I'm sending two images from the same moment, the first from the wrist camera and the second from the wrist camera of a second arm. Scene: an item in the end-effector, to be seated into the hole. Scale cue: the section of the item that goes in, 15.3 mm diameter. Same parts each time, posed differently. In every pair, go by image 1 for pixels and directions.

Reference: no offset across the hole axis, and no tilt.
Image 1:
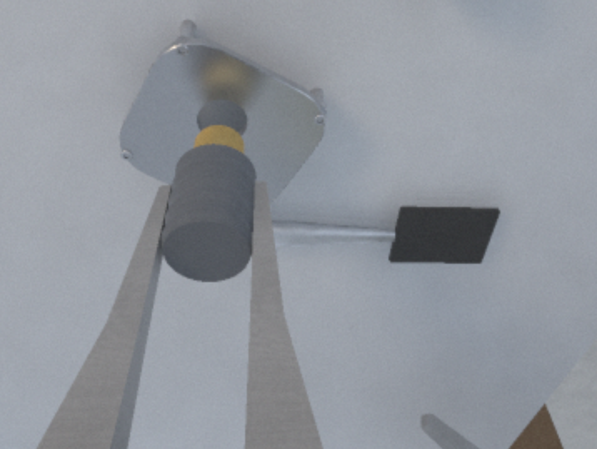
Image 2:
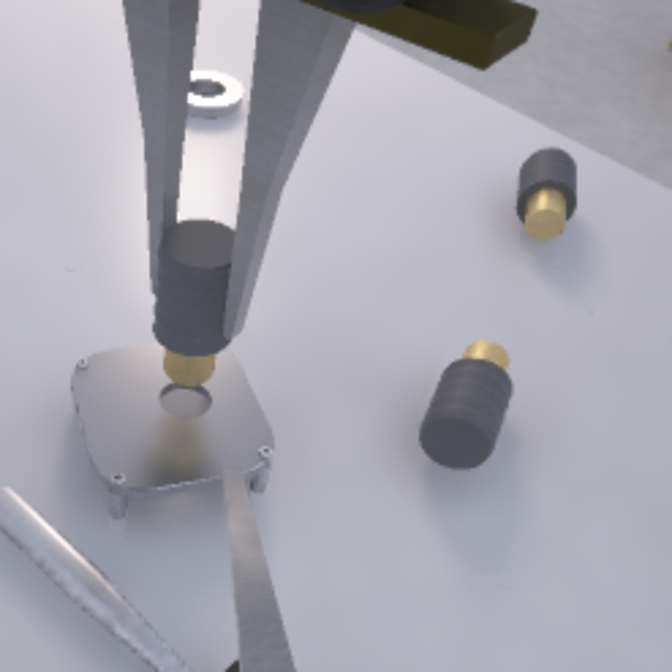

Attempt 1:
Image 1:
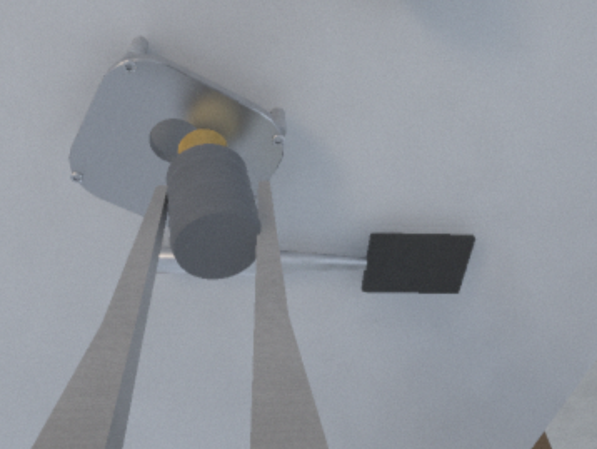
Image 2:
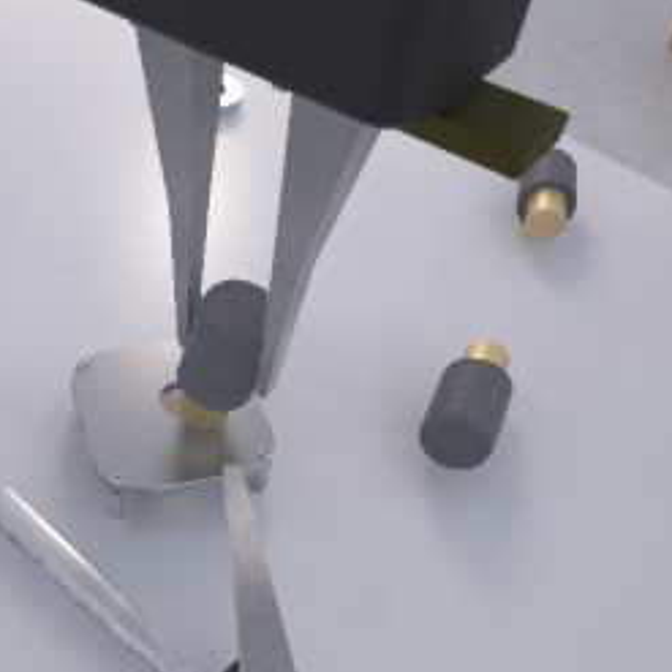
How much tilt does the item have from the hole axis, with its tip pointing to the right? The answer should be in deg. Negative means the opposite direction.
-9.9
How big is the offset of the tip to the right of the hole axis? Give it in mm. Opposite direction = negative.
8.6
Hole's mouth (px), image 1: (175, 141)
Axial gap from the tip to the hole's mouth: 2.2 mm

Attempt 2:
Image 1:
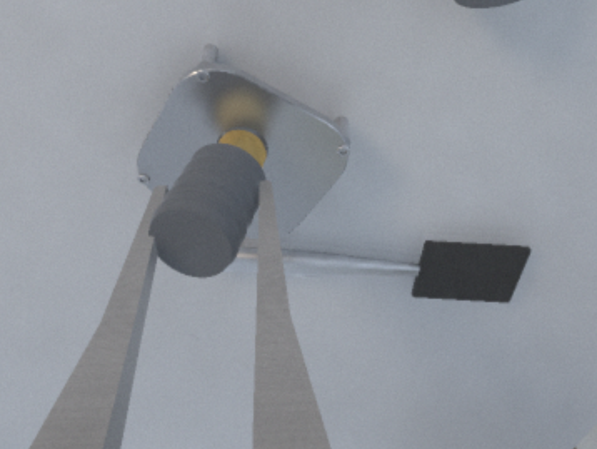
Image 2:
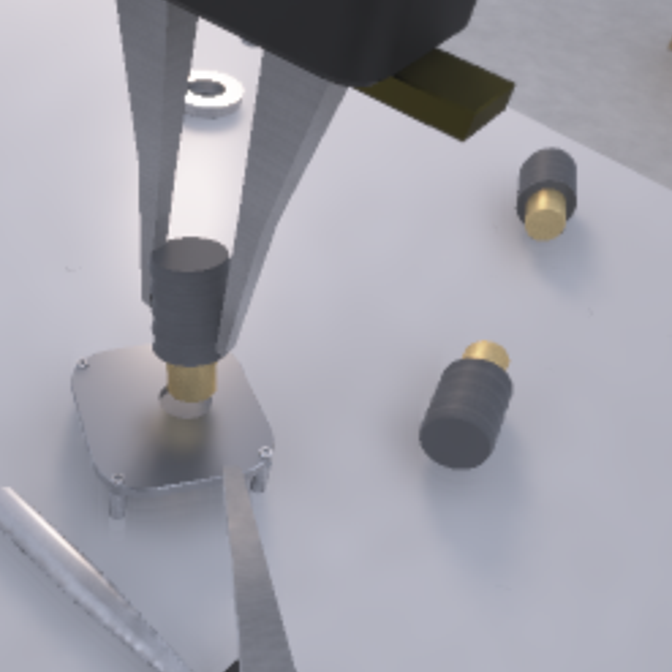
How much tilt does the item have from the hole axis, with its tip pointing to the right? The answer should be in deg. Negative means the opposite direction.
11.4
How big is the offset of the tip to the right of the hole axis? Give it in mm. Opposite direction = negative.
0.3
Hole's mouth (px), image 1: (242, 148)
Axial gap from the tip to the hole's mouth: 3.7 mm

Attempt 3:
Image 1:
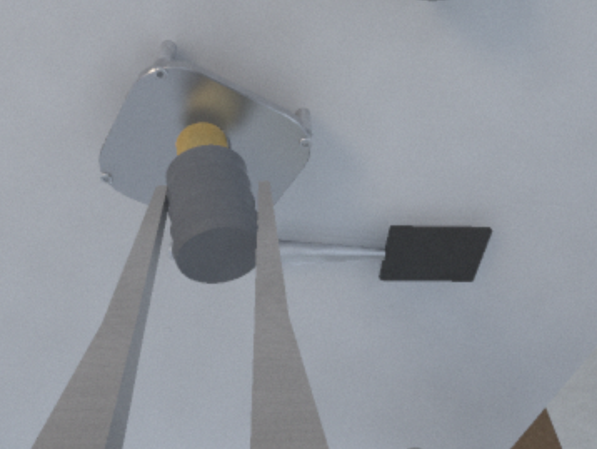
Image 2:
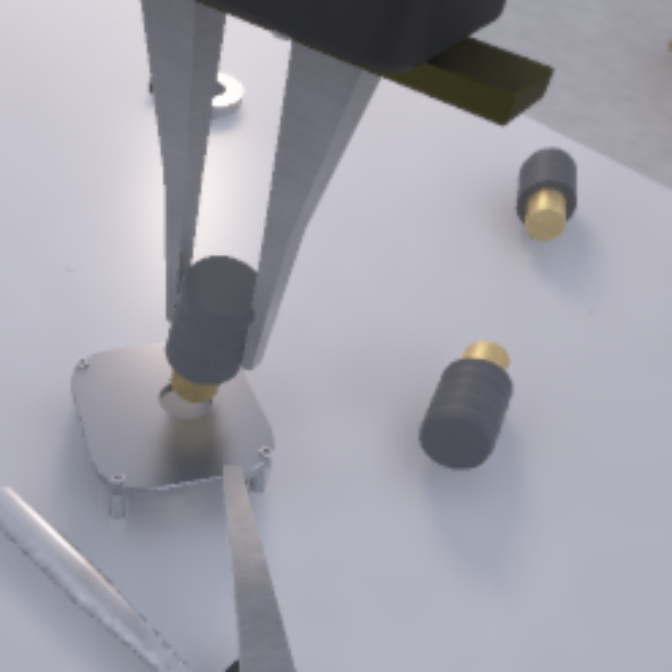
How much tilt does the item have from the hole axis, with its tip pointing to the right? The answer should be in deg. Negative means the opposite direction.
-11.4
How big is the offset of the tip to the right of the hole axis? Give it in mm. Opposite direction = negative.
-1.1
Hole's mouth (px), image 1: (204, 144)
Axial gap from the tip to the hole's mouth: 4.0 mm
